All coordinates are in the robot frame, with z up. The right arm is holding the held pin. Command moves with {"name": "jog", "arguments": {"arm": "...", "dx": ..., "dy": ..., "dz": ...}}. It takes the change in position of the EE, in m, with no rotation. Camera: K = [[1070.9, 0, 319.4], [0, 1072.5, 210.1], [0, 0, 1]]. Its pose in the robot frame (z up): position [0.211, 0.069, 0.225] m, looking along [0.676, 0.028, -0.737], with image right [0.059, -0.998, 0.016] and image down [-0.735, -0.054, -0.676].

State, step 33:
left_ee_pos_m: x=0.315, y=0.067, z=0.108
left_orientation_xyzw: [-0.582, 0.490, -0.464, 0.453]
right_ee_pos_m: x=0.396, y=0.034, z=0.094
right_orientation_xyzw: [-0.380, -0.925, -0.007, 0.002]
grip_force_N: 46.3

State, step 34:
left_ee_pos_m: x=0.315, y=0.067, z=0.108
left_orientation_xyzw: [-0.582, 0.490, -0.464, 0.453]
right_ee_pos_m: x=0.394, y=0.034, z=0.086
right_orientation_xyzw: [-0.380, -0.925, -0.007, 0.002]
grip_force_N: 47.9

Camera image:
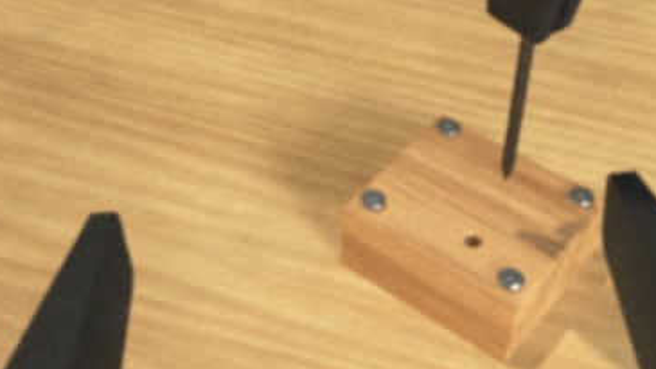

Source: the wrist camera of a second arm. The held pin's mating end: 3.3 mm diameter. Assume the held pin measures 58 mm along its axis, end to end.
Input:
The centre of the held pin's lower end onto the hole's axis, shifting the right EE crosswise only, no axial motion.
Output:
{"name": "jog", "arguments": {"arm": "right", "dx": -0.005, "dy": 0.006, "dz": 0.000}}
